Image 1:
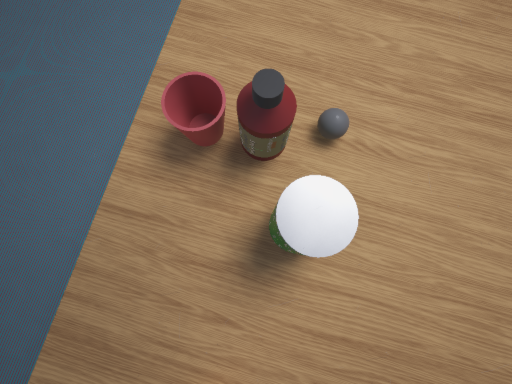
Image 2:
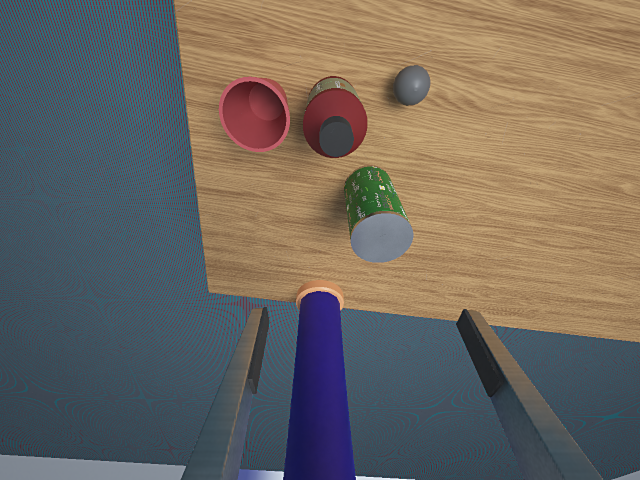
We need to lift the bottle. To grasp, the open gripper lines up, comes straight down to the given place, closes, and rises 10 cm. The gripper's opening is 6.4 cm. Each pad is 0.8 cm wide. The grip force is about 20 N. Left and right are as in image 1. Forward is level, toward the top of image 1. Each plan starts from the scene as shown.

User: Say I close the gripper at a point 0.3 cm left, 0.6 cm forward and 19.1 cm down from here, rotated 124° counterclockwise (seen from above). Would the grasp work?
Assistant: Yes

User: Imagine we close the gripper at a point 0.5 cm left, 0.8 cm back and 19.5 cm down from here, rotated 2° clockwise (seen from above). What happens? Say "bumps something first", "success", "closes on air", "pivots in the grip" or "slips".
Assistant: slips

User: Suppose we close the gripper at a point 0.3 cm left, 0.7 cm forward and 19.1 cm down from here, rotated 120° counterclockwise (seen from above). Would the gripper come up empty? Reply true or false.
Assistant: false

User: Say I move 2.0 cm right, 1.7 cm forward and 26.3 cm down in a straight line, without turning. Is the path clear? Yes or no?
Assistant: No

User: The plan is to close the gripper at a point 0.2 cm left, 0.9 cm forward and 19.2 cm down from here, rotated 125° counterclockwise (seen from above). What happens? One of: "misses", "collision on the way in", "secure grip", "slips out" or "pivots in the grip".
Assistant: secure grip

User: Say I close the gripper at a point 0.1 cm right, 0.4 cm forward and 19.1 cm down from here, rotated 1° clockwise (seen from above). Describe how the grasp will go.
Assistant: It's held firmly, and lifts cleanly.

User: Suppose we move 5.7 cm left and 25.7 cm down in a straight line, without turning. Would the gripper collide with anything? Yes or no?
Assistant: Yes

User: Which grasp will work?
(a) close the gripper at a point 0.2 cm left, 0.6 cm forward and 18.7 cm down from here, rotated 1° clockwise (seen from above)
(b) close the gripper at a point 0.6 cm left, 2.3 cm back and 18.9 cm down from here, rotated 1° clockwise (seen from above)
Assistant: (a)

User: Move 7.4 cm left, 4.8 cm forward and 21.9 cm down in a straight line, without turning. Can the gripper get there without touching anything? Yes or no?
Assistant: Yes

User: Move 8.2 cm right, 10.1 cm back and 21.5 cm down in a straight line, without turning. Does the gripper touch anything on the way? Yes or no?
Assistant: Yes
